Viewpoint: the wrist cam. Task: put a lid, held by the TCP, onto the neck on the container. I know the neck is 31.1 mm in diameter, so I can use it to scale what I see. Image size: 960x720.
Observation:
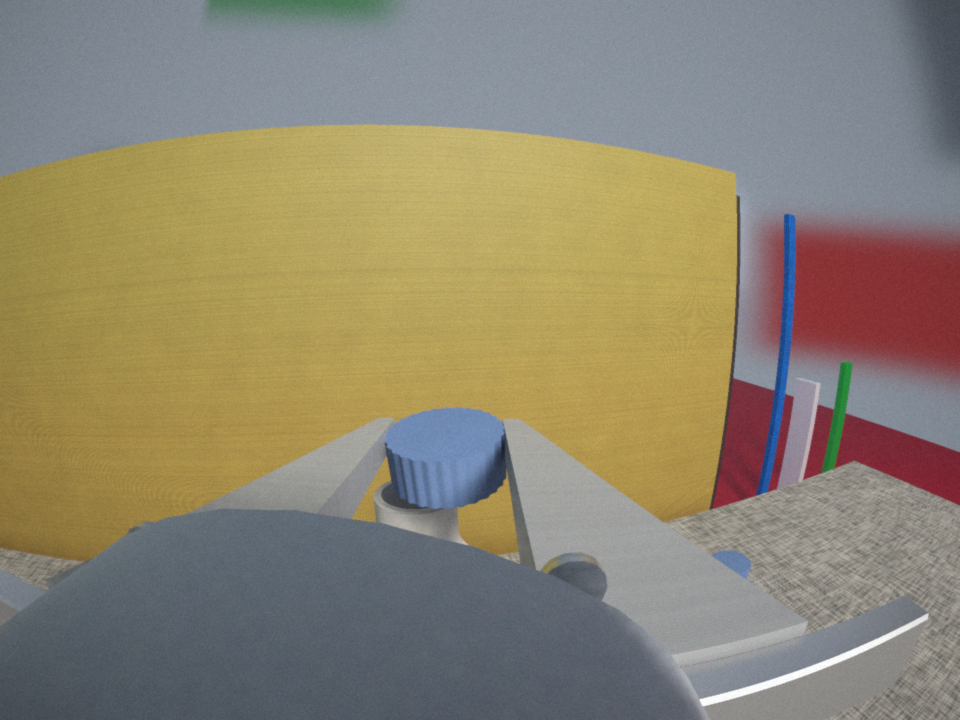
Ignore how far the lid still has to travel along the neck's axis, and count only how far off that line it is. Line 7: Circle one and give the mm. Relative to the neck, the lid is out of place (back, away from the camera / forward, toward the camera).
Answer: Forward, toward the camera, 19.0 mm
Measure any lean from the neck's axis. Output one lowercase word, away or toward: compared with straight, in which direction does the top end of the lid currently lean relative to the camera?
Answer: toward
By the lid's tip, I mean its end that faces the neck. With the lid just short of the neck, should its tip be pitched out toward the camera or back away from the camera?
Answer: Out toward the camera
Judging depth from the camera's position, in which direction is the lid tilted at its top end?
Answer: Toward the camera's position
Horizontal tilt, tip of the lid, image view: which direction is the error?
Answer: Right
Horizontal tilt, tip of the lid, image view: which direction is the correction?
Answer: Left
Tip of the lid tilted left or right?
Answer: Right
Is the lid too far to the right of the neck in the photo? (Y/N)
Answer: Y
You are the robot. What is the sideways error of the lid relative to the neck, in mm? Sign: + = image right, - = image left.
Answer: +11.6 mm
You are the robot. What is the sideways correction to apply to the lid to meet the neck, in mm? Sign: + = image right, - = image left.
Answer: -11.6 mm
